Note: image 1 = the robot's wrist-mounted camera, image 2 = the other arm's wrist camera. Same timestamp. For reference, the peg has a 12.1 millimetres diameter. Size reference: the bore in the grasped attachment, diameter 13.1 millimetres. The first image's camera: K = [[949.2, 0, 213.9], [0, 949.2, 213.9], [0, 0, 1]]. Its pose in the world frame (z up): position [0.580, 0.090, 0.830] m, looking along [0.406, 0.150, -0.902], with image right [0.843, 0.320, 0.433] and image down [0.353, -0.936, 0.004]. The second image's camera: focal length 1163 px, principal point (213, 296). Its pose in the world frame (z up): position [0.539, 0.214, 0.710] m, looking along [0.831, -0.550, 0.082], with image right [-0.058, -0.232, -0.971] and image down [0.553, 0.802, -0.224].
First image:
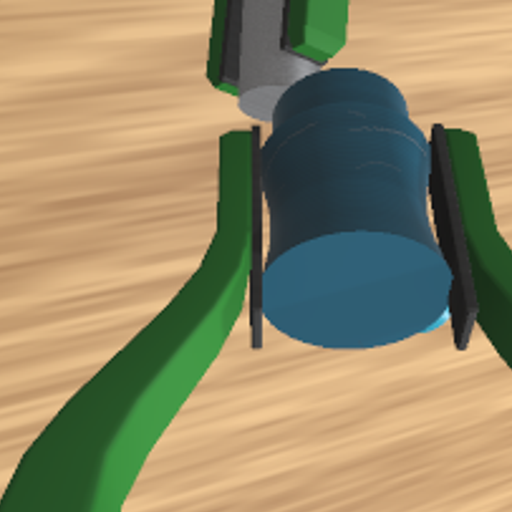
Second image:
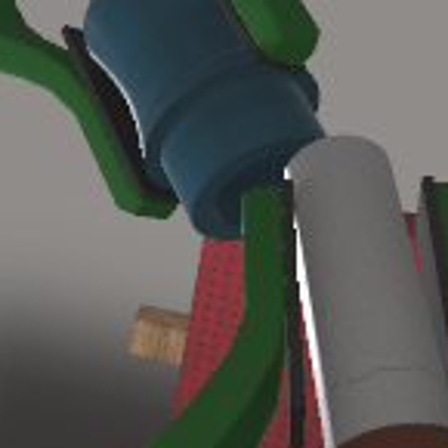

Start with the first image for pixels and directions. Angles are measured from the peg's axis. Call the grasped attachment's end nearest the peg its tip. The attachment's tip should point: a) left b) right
b

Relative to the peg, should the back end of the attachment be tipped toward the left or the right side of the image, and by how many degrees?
Toward the left side, 3 degrees

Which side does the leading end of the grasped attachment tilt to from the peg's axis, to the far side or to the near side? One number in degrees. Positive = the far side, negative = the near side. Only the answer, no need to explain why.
+22

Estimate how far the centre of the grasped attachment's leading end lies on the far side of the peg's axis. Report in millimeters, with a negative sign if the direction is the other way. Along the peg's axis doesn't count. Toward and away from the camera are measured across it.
-3

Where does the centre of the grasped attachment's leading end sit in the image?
(339, 118)

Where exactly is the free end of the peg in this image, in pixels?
(279, 104)

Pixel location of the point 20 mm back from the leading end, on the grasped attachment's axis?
(348, 226)

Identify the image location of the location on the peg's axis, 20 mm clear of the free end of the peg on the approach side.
(274, 235)

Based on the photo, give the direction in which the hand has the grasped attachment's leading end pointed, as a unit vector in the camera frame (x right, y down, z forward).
[0.03, -0.74, 0.67]

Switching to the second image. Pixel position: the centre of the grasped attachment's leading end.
(265, 191)

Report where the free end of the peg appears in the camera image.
(337, 176)

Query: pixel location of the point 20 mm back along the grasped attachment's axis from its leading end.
(200, 69)

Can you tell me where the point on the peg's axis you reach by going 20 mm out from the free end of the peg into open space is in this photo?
(314, 66)

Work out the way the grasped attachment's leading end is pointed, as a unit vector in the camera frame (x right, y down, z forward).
[0.39, 0.80, -0.46]

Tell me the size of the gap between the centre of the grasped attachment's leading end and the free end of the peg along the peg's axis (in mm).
4

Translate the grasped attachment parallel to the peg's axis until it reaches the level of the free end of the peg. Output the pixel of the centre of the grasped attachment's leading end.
(268, 211)

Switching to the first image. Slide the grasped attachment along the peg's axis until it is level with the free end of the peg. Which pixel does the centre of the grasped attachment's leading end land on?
(339, 96)

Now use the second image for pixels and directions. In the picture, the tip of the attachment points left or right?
right

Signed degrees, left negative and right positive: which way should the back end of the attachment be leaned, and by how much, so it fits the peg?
+17°
